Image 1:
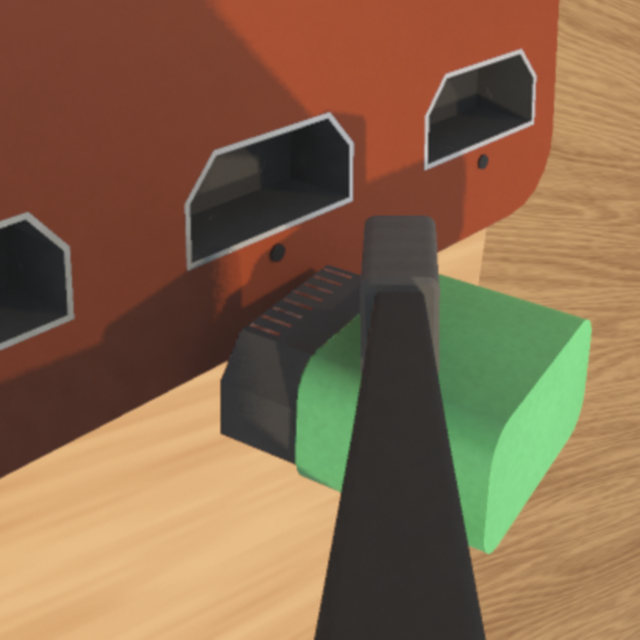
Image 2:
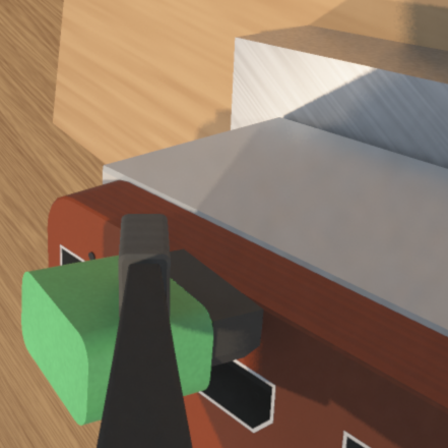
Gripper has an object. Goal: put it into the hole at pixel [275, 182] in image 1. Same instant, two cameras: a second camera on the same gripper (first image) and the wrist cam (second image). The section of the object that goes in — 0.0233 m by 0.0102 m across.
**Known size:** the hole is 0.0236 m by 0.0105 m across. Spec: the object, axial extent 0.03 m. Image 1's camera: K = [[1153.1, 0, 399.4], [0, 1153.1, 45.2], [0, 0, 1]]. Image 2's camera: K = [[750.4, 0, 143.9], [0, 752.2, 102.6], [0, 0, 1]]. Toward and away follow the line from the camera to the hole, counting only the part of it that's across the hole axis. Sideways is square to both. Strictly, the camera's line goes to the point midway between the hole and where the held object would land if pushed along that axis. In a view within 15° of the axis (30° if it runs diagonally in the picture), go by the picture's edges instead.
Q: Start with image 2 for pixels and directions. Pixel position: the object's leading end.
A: x=219, y=304

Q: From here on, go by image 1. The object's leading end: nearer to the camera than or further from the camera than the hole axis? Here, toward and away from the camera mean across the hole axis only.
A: further

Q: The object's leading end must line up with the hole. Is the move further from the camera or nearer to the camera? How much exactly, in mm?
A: nearer, 7.8 mm

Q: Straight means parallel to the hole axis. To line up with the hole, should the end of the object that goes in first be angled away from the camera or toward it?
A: away

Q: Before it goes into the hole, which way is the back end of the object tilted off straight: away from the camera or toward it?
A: The back end is tilted 11° away from the camera.

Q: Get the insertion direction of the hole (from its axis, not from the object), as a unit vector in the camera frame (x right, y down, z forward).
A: [-0.77, -0.17, 0.62]

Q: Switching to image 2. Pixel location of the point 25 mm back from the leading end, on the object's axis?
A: x=81, y=336

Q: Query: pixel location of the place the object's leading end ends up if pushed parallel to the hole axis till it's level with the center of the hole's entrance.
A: x=230, y=299

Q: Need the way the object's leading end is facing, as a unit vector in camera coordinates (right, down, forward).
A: [0.88, -0.06, 0.47]

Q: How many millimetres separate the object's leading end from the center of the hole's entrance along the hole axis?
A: 2.7 mm

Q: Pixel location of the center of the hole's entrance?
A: x=219, y=378

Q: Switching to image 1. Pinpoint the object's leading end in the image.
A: x=284, y=336

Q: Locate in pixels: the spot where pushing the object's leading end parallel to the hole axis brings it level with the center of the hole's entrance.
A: x=266, y=328

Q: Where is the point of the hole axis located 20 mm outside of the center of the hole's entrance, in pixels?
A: x=421, y=232

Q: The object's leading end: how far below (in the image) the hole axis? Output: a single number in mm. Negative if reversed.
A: 14.7

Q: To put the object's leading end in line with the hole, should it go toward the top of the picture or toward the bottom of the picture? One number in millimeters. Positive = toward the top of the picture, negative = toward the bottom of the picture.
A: 14.7

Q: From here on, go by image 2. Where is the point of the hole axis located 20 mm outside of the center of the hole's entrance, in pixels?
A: x=131, y=428
